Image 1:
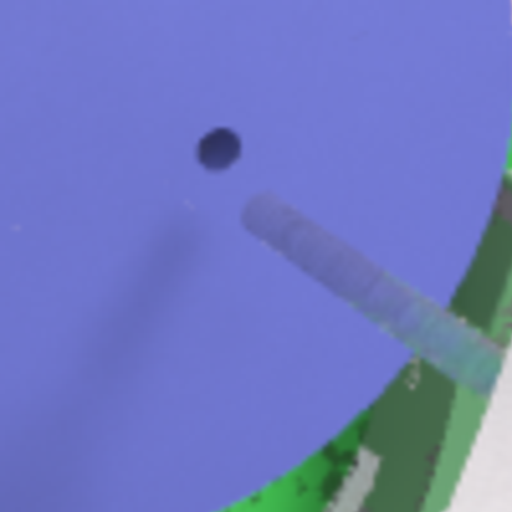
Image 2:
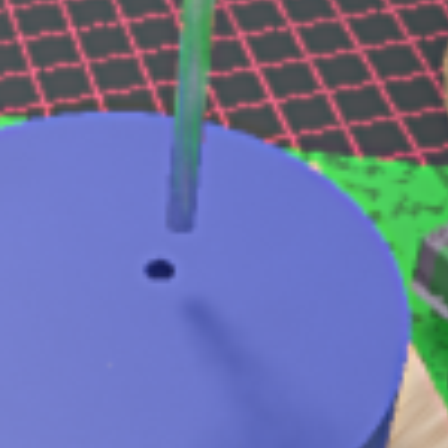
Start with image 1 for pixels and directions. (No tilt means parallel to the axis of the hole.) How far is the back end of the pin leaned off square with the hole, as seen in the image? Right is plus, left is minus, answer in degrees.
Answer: 6°
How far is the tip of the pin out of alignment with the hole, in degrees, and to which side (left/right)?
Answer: 6 degrees, left
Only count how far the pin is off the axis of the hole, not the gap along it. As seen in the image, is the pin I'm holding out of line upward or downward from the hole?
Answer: downward
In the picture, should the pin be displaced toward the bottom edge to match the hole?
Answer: No
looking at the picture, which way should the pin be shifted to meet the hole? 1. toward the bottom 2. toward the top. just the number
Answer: 2
